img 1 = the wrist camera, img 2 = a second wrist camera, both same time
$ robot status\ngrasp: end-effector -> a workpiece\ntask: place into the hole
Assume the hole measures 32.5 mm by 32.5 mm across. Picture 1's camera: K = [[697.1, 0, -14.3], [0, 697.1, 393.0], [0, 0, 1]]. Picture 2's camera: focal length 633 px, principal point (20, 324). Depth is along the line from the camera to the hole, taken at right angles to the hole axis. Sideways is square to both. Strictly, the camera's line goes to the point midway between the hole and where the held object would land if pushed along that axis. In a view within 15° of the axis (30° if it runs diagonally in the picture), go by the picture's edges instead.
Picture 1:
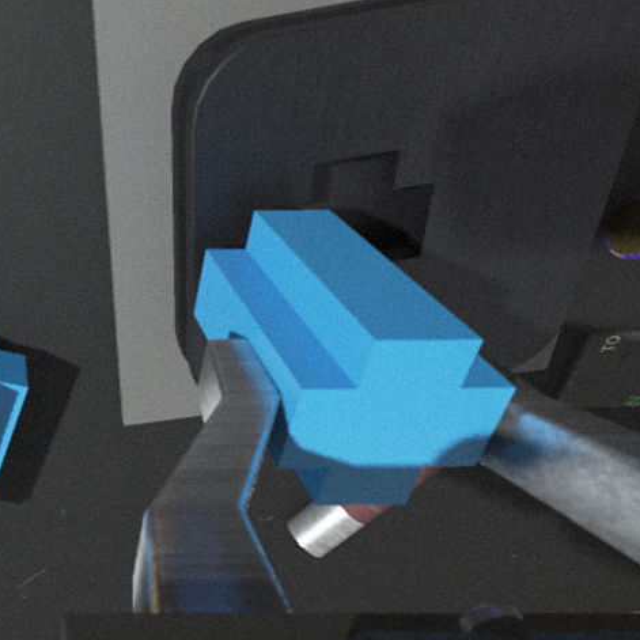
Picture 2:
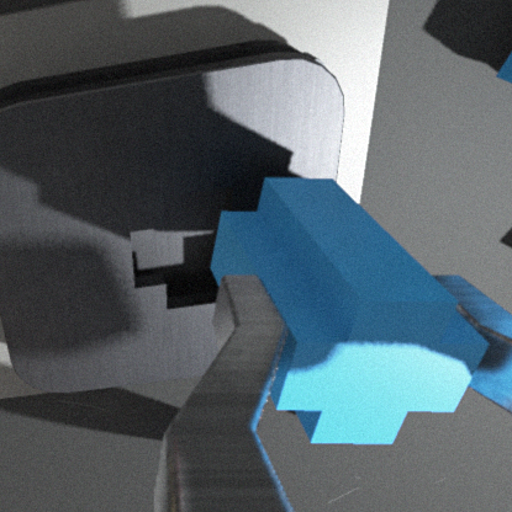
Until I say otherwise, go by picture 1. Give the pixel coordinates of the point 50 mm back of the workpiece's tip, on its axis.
(392, 429)
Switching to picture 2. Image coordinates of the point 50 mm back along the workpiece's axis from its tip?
(378, 378)
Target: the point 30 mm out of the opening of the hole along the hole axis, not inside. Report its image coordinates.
(229, 319)
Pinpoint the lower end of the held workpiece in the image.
(282, 240)
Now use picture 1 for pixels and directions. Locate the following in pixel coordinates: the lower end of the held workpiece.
(273, 282)
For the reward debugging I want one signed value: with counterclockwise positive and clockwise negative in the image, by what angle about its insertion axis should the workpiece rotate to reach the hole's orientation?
9.6°
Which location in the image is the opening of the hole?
(347, 233)
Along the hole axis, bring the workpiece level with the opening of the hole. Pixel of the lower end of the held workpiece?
(260, 265)
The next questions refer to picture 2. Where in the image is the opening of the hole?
(197, 251)
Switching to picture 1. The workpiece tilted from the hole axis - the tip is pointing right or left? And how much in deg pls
left, 0.4°
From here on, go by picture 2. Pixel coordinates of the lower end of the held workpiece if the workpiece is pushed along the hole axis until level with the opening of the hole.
(270, 225)
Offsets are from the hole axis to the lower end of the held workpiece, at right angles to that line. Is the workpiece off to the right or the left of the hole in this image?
The right
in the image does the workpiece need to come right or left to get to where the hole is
left
